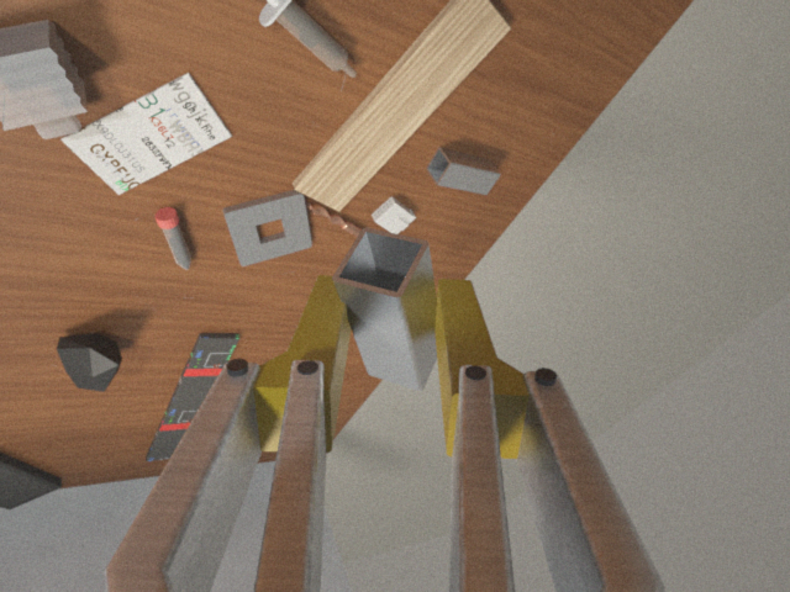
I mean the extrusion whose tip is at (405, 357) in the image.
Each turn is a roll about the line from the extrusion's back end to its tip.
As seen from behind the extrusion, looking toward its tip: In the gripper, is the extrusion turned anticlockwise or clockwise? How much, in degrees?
clockwise, 23 deg
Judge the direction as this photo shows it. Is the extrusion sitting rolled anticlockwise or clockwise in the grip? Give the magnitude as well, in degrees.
clockwise, 23 deg
